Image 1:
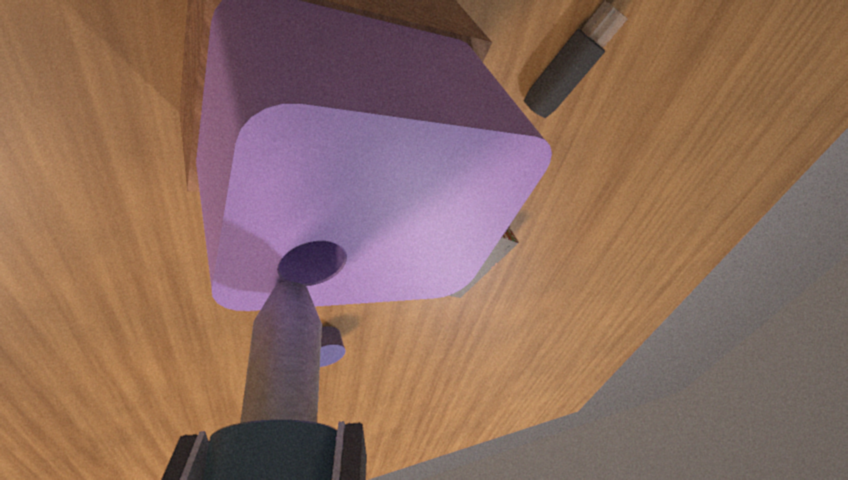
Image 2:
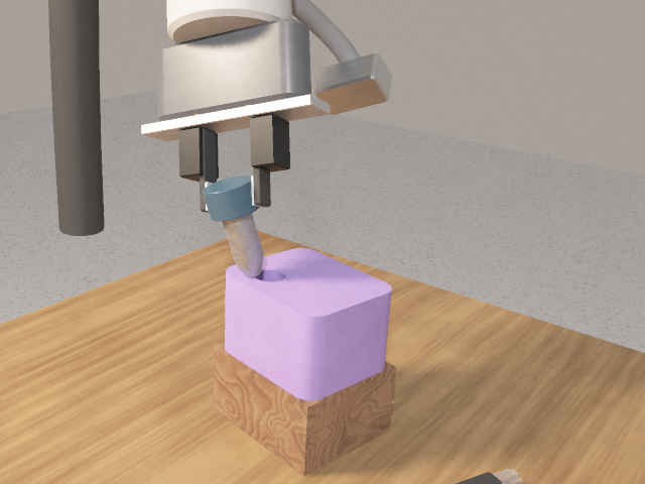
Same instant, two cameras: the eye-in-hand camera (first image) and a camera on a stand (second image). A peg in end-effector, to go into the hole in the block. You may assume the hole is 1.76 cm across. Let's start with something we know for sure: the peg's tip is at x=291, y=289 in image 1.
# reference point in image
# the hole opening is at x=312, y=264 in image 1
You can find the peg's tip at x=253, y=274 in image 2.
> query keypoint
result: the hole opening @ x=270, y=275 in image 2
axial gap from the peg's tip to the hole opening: 0.001 m
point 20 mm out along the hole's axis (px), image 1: x=330, y=326
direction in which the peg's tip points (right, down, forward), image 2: [0.24, 0.92, 0.31]
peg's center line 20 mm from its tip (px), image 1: x=284, y=360
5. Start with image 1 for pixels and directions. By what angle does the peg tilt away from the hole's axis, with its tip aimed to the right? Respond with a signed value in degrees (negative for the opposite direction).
16.0
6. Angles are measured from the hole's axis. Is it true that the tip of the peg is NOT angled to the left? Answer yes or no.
yes
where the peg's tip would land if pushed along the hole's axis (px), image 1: x=290, y=285
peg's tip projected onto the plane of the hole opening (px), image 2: x=253, y=276
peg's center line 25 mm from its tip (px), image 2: x=242, y=233
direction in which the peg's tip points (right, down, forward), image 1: [-0.07, -0.82, 0.56]
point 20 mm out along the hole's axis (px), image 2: x=271, y=243
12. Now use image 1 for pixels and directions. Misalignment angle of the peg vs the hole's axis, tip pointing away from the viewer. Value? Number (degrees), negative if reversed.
-5.8
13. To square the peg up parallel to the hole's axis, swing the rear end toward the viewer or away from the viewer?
toward
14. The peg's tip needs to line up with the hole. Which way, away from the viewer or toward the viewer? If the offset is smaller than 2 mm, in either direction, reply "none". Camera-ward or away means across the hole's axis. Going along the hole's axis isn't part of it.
toward
